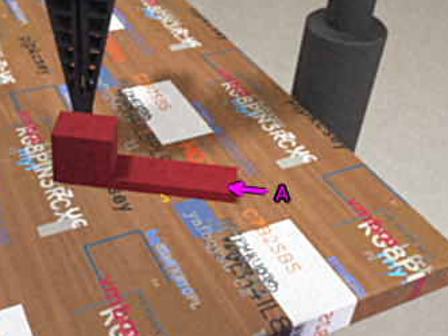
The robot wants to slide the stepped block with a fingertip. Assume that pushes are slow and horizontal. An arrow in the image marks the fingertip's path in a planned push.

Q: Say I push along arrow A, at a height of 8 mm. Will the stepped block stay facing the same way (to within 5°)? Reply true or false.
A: true
